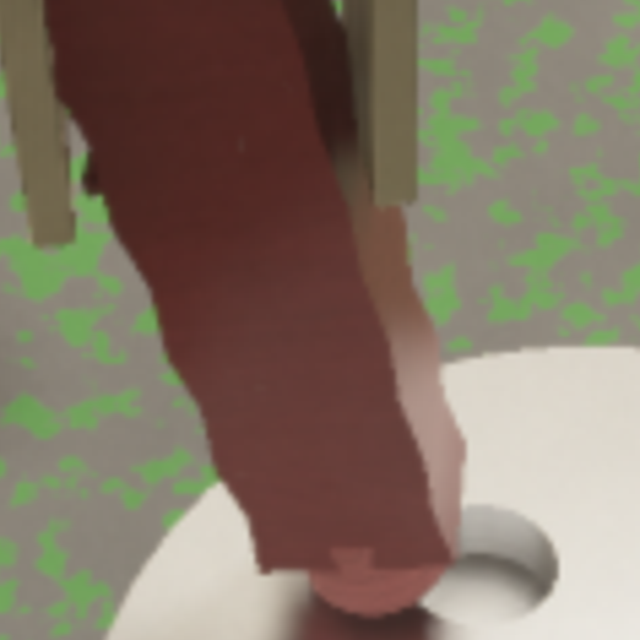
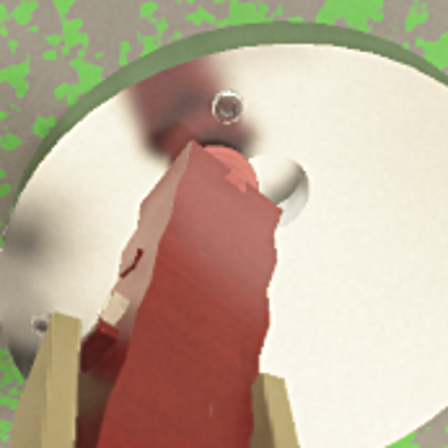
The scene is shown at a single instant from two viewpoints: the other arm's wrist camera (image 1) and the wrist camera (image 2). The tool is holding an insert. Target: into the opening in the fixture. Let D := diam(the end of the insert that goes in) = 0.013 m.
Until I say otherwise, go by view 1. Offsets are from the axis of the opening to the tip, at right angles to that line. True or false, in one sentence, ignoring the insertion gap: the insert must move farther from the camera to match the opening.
True, it must move farther from the camera.
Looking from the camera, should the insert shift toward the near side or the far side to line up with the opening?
Far side
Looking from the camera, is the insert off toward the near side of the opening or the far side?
Near side
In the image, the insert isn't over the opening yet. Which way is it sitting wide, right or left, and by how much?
Left, 8.8 mm
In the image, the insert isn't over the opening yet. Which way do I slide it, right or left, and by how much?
Right, 8.8 mm
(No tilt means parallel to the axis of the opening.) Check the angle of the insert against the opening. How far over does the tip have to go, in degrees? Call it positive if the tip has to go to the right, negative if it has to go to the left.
-10°
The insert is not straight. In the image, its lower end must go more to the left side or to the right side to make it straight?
left
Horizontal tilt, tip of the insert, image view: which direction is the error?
Right
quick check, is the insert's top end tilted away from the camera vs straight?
no
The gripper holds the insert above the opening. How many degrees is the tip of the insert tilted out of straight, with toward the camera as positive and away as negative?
-3°
